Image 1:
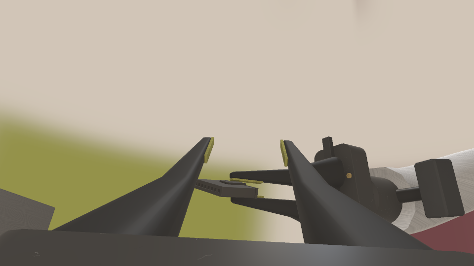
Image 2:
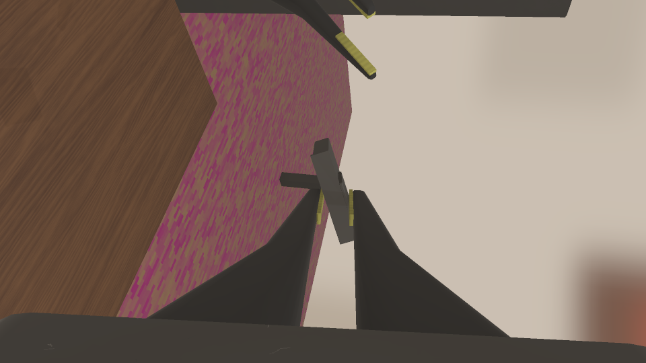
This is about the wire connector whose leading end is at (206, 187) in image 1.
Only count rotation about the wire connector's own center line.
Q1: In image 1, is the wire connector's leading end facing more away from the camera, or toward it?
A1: Toward
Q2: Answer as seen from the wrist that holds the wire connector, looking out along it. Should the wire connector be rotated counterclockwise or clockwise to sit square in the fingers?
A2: Clockwise
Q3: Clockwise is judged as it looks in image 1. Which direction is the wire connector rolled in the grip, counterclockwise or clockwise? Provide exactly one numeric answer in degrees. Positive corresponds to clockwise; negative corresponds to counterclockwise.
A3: +19.2
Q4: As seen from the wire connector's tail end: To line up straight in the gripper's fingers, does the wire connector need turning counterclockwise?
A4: No
